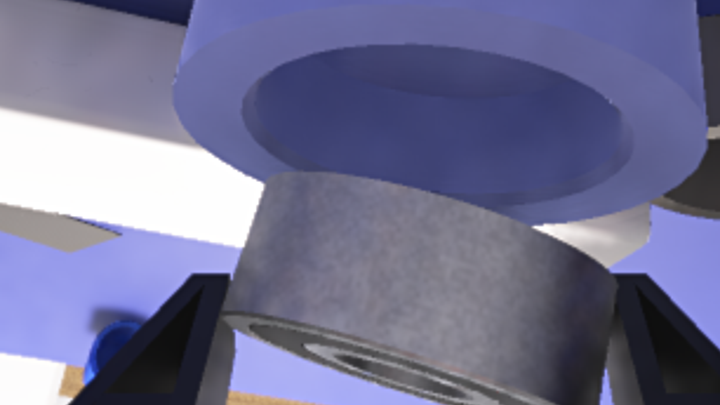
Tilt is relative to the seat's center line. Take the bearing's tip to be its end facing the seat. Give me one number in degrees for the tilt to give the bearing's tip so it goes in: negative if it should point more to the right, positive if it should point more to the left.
+10.0°

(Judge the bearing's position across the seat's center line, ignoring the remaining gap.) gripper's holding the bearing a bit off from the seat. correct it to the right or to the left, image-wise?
to the left

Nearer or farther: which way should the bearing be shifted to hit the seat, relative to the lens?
Nearer

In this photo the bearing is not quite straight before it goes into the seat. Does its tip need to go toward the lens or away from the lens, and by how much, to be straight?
Away from the lens, 6.3°
